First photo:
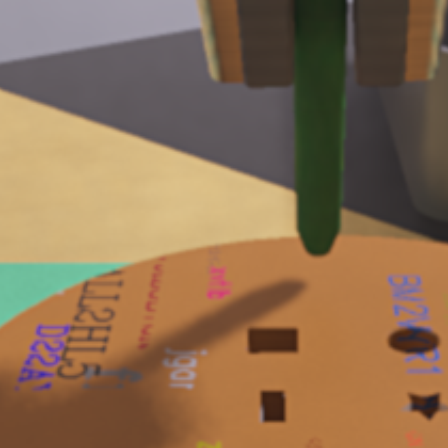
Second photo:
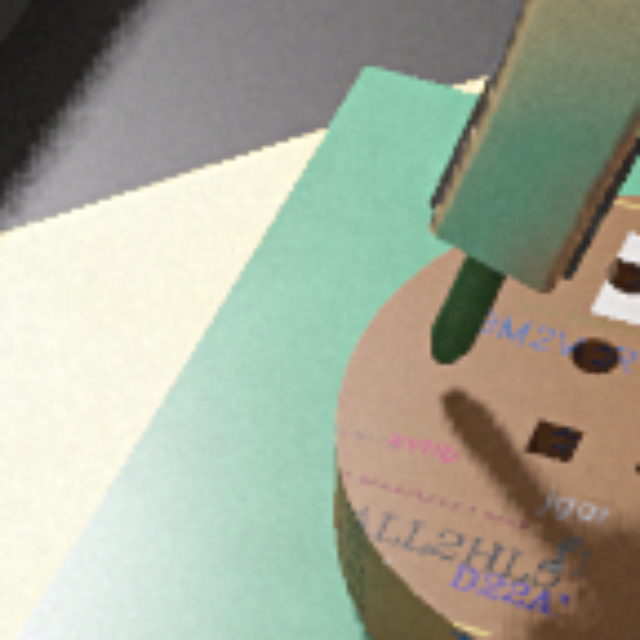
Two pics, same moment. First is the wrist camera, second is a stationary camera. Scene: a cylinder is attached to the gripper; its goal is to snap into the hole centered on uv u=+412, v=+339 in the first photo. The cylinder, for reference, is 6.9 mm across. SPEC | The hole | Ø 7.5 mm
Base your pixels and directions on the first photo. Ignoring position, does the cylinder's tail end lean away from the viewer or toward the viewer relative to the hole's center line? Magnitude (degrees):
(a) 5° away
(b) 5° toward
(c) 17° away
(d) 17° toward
d

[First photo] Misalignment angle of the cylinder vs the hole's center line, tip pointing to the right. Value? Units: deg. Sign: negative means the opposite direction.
-1

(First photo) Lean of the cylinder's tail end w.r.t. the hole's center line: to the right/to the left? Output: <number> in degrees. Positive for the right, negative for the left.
1

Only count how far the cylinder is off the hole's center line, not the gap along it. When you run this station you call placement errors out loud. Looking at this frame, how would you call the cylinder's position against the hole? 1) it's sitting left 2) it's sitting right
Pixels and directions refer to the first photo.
1

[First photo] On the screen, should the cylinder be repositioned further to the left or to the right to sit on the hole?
It should be repositioned further to the right.

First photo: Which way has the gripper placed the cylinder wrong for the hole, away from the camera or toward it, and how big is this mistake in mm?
Away from the camera, 19.1 mm.

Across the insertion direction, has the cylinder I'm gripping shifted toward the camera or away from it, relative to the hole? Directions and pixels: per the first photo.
It has shifted away from the camera.
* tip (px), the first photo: [317, 247]
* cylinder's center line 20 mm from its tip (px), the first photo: [319, 137]
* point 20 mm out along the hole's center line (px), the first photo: [423, 205]
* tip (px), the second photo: [443, 354]
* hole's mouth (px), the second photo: [596, 356]
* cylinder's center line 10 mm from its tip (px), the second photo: [463, 313]
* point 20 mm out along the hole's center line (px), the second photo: [604, 259]
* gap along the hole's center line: 4.6 mm
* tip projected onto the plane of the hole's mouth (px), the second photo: [442, 376]
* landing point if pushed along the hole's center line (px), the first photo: [317, 275]

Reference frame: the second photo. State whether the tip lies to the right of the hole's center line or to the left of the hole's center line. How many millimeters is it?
23.2 mm left

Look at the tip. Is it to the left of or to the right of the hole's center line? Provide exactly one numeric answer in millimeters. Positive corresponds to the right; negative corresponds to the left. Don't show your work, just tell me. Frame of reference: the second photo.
-23.2

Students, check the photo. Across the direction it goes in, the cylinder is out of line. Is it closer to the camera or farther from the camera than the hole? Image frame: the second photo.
Closer

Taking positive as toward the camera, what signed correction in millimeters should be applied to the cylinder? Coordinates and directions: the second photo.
-6.4 mm
